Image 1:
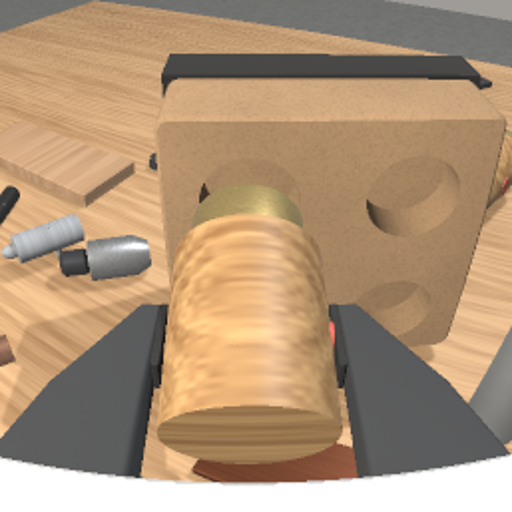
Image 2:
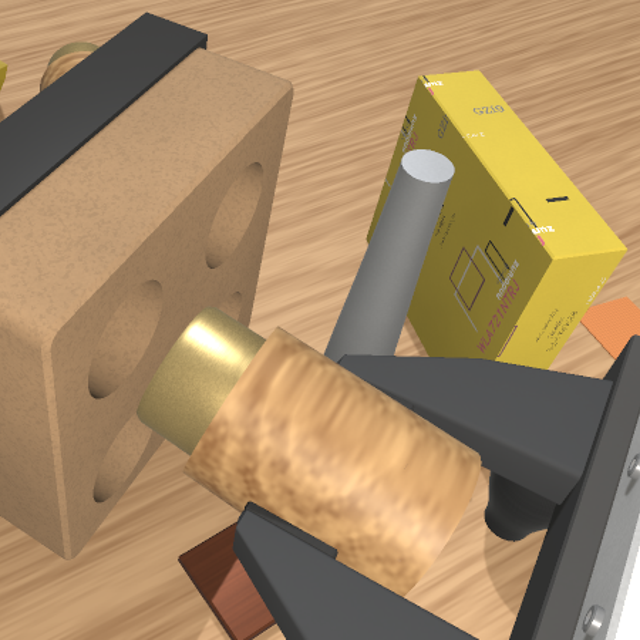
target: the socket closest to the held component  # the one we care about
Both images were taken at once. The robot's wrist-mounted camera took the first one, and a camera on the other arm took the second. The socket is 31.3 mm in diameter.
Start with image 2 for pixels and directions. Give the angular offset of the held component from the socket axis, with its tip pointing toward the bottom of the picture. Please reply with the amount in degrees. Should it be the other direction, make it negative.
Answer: -5.3
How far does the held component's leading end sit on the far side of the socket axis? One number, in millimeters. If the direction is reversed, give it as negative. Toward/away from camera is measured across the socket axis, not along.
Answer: -2.7
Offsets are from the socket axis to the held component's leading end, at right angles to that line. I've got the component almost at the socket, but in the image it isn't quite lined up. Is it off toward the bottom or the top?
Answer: top
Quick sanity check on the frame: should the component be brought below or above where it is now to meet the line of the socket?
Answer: Below
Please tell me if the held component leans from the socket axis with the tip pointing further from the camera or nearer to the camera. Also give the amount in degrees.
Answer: 9.1° nearer
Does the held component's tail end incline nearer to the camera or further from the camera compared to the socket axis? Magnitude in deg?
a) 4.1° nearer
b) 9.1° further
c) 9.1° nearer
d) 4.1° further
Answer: b
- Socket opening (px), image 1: [250, 201]
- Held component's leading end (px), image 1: [247, 220]
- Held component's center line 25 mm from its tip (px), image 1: [248, 292]
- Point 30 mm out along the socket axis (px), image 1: [250, 266]
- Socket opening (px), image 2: [127, 339]
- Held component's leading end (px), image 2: [173, 361]
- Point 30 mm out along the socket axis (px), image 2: [238, 399]
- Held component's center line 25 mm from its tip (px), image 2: [267, 423]
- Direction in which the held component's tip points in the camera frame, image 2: [-0.82, -0.54, 0.20]
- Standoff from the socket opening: 13.3 mm
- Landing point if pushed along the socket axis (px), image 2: [125, 335]
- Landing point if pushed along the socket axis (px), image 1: [247, 194]
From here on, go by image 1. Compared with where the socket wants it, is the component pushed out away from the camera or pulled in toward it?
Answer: Pulled in
